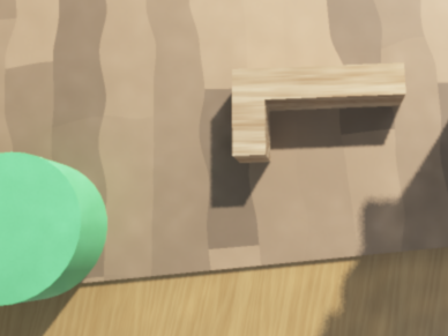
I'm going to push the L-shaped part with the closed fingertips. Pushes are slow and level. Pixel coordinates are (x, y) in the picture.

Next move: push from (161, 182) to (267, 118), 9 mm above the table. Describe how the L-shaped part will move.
It slides along with almost no turn.

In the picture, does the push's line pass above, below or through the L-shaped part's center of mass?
Through it

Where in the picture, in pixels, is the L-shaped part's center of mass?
(303, 98)

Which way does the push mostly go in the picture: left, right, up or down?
right
